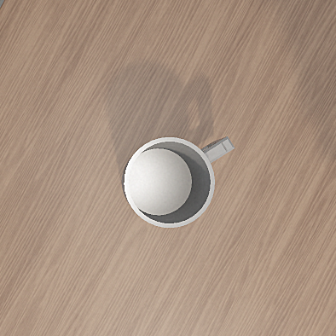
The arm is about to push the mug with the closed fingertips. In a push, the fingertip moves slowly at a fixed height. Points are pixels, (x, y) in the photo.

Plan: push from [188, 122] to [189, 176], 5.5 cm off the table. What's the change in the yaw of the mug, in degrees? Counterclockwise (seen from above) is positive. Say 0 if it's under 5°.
-21
